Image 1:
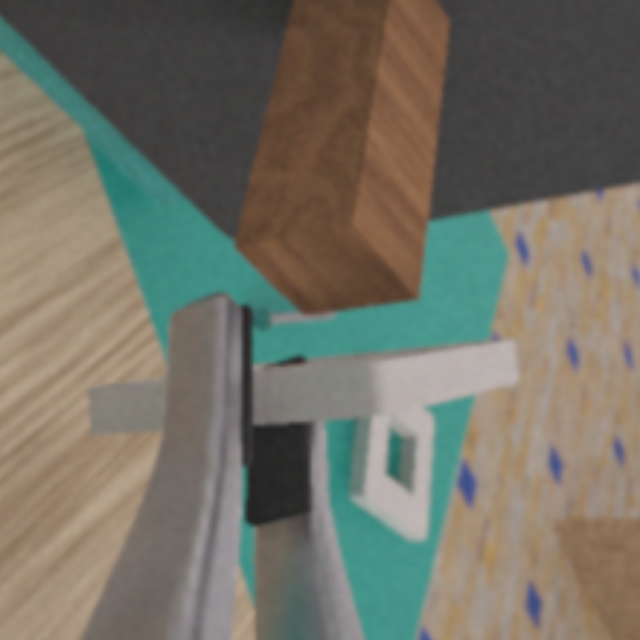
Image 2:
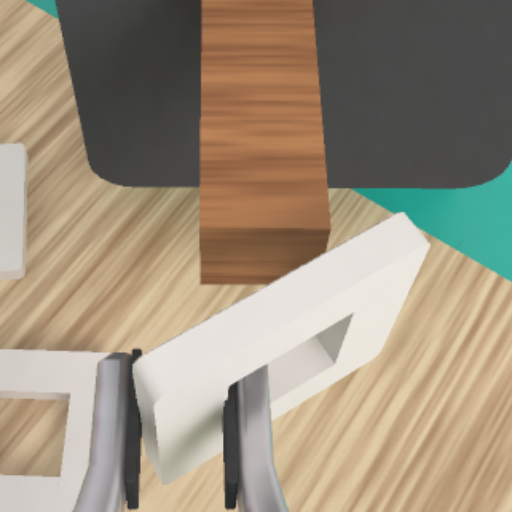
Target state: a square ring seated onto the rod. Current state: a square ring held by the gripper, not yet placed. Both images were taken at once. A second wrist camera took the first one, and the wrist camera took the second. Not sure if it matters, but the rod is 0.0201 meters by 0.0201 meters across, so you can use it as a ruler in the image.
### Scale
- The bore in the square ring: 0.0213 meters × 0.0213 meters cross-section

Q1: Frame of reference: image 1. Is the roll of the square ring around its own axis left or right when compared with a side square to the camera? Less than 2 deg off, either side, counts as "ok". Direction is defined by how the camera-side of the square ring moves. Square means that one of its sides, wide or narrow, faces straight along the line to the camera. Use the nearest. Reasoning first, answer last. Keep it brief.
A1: Across its leading end, its midline runs from (181, 374) to (456, 347)
Square to the camera, that would run from (150, 379) to (467, 344)
So it's rolled about 31° left
Answer: left

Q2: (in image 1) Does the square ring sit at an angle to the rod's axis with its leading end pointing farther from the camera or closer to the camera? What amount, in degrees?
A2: 27 deg closer

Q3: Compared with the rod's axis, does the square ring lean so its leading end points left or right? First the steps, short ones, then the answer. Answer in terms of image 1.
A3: Leading end at (308, 361)
10 mm back along its center line: (317, 437)
If it were straight, that would be at (296, 431)
The difference has a component of 22.1 px right
At about 7.51 px/mm, that's 22.1 / 7.51 = 2.9 mm
Its tail end leans asin(2.9 / 10) = 17° that way, so its leading end points left
Answer: left
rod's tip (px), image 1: (326, 274)
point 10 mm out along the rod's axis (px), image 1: (315, 335)
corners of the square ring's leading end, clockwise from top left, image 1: (80, 388), (262, 363), (516, 337), (378, 359)
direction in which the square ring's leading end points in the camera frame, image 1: [-0.11, -0.96, 0.25]
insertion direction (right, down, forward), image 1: [0.19, -0.74, 0.65]
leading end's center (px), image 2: (264, 341)
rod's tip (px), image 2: (262, 258)
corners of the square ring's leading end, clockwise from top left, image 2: (129, 360), (406, 206), (358, 327), (145, 455)
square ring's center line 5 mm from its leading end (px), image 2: (282, 368)
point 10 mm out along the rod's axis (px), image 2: (263, 316)
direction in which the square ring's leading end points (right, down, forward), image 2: [-0.51, -0.71, 0.49]
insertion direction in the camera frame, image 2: [0.02, -0.82, 0.57]
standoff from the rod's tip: 14.0 mm
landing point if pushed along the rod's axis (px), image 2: (261, 259)
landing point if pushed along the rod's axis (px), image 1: (324, 274)
